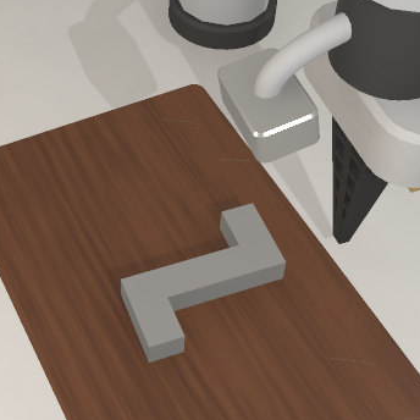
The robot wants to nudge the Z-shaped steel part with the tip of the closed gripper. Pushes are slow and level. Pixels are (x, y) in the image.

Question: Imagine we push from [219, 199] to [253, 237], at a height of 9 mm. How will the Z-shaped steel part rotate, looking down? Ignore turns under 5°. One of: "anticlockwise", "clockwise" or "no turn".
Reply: clockwise
